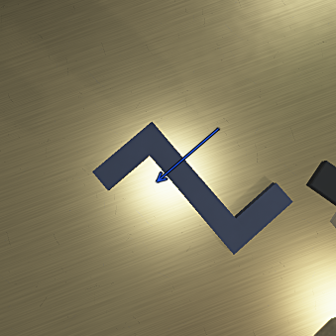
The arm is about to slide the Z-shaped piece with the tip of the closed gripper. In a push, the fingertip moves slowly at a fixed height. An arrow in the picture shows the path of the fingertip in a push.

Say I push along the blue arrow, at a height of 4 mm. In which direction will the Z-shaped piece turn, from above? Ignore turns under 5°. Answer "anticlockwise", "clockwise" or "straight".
anticlockwise
